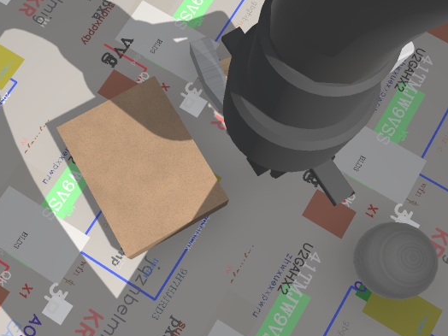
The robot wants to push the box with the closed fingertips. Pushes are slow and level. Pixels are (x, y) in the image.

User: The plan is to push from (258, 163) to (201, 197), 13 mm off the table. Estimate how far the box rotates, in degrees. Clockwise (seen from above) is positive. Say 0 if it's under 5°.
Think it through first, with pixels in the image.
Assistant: In the image, it goes mostly left.
The center of mass is at (142, 167).
The push's line passes below the center of mass.
Pushing left, below the center of mass, turns it clockwise.
Answer: 13
